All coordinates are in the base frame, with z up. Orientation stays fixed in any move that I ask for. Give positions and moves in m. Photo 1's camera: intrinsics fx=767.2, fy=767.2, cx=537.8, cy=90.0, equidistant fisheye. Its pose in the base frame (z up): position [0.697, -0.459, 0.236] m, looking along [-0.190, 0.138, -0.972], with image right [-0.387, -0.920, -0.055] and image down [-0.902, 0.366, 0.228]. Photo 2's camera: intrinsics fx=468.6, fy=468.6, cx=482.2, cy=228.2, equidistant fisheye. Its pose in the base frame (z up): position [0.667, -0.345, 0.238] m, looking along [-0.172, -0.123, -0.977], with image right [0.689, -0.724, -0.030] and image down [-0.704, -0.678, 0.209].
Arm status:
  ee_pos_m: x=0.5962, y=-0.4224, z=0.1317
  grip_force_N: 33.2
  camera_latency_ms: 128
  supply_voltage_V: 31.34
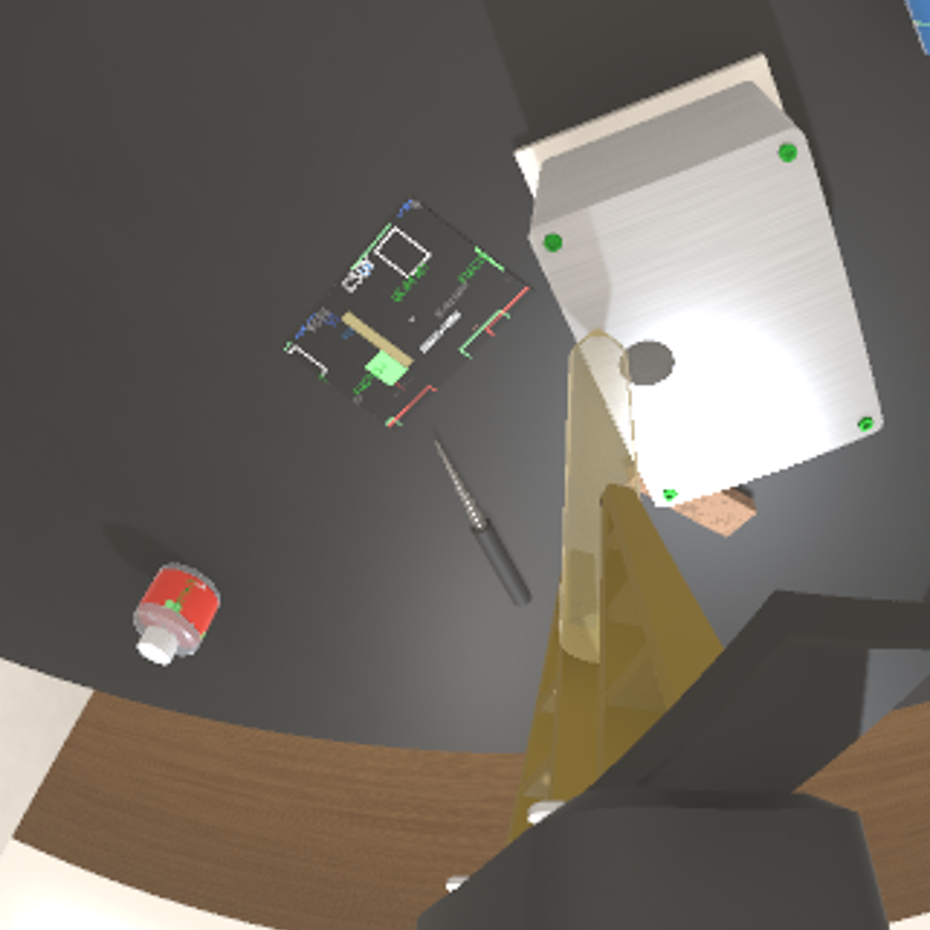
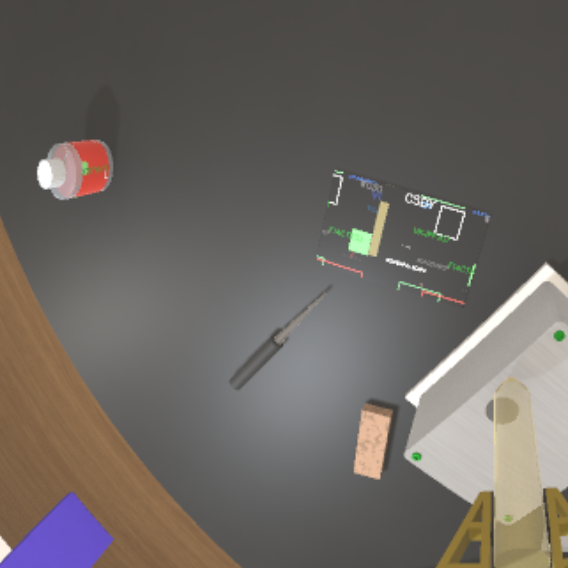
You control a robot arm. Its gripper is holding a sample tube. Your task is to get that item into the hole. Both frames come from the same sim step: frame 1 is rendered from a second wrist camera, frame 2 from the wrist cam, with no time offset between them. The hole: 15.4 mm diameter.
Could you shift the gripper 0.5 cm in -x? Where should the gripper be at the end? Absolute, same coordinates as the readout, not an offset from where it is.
x=0.5912, y=-0.4224, z=0.1317

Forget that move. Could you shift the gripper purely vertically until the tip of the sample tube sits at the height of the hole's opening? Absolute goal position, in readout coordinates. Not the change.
x=0.5962, y=-0.4224, z=0.1315
